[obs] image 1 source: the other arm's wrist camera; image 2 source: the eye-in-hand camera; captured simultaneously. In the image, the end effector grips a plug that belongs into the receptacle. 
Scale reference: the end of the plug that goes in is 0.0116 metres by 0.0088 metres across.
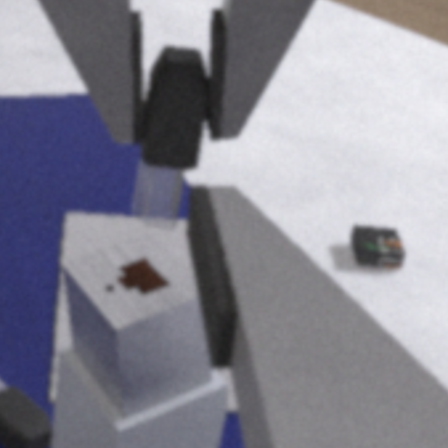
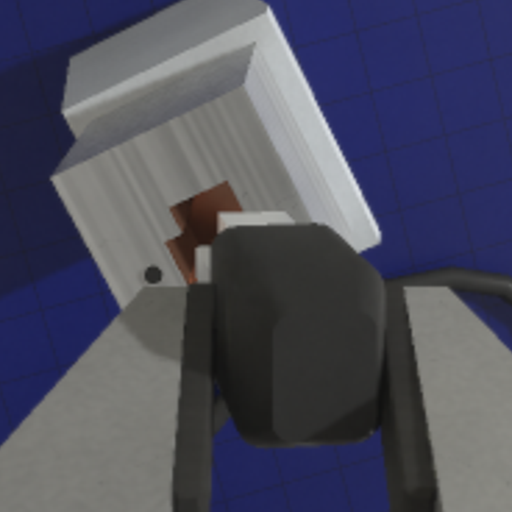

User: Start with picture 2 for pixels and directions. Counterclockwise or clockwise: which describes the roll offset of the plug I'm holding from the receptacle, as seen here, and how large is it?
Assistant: Clockwise, 26°.

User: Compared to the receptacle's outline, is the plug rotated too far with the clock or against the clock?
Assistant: with

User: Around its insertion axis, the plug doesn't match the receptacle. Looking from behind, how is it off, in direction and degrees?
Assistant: Clockwise by 26°

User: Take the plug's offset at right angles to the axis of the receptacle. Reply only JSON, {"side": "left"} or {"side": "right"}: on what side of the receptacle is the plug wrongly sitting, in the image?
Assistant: {"side": "right"}

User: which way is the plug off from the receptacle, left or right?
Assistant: right

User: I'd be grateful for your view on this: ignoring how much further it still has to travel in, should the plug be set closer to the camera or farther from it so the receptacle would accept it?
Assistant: farther

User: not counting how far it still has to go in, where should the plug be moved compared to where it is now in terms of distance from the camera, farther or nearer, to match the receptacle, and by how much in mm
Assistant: farther, 2.6 mm

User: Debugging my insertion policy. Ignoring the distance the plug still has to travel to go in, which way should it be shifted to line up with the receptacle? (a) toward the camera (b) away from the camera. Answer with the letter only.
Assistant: b

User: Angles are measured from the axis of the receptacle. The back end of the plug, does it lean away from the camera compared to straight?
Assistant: No

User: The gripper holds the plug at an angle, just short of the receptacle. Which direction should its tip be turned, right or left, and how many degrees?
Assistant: Right, 10 degrees

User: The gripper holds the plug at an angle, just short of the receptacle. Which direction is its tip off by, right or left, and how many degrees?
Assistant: Left, 10 degrees
